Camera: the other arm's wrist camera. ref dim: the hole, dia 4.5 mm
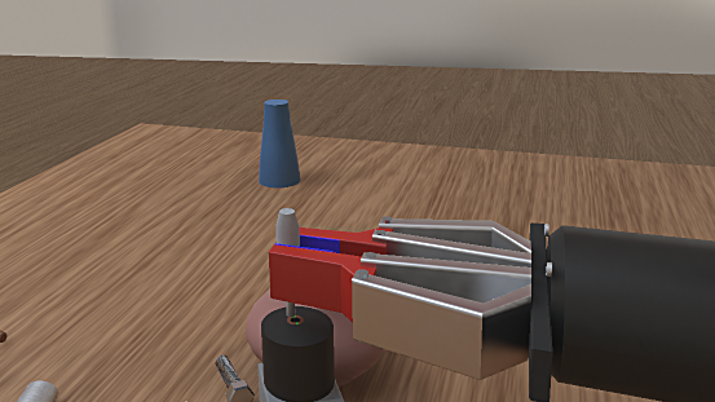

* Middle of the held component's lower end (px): [290, 315]
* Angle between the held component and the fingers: 90°
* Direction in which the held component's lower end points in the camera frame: [0.06, 0.97, 0.23]
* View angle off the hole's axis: 58°
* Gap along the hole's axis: 1.6 mm
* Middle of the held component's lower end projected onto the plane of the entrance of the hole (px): [291, 319]
